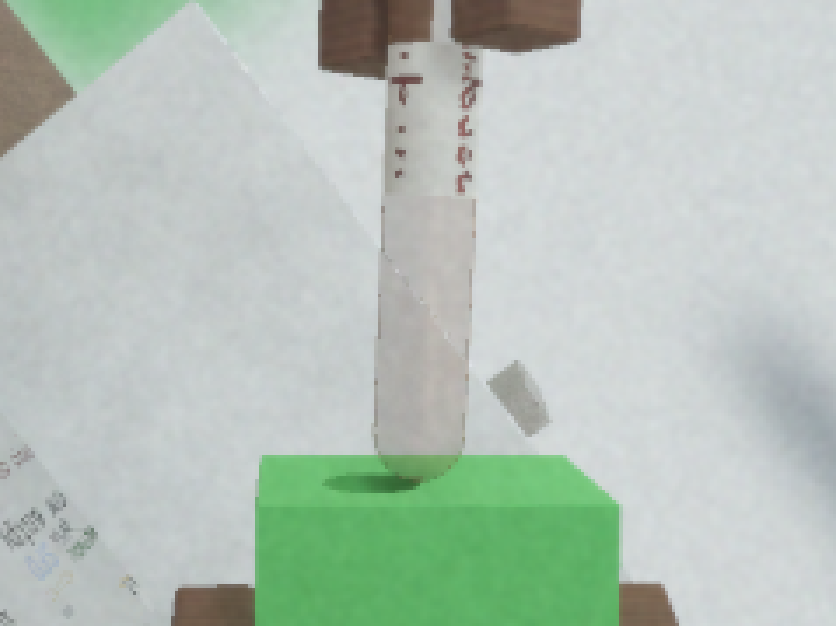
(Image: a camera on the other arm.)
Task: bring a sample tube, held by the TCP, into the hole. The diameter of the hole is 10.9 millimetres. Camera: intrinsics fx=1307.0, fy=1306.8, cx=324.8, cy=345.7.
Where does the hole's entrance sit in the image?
[371, 483]
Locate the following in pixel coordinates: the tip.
[416, 479]
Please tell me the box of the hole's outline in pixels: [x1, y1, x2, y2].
[323, 473, 420, 493]
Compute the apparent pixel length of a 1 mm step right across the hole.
8.9
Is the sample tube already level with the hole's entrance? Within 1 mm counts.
Yes
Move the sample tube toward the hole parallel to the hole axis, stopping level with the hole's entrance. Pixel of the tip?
[416, 481]
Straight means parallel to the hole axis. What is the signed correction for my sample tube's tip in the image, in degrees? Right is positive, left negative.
2°
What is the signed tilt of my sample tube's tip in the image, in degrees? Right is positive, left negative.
-2°
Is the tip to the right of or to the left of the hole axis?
Right
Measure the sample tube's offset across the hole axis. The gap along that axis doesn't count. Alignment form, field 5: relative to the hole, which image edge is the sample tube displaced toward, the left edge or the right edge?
Right edge
